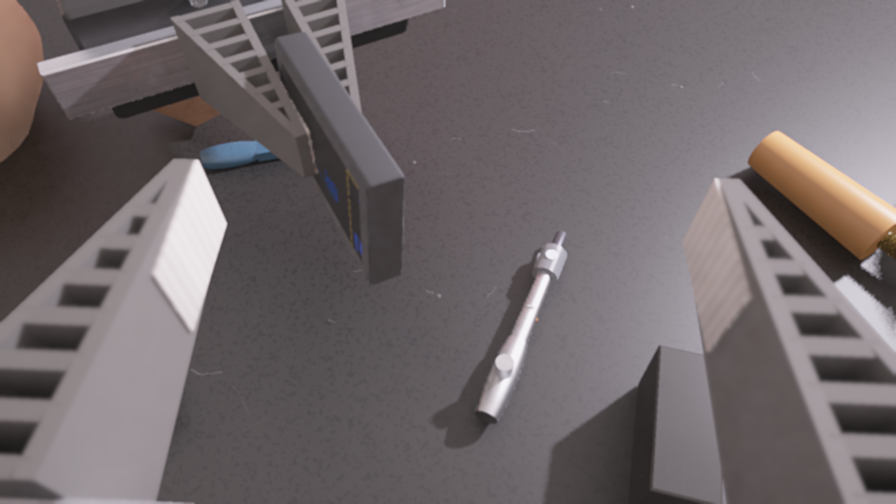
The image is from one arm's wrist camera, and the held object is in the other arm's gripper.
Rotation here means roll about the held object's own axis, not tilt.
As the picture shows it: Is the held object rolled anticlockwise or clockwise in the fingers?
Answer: clockwise
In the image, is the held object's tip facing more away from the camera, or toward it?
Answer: toward
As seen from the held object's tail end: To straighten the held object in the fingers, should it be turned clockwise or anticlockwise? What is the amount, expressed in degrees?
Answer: 4.6° clockwise
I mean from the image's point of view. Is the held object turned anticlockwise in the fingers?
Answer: no
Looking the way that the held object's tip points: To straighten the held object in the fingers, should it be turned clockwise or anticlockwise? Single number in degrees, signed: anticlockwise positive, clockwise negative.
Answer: -4.6
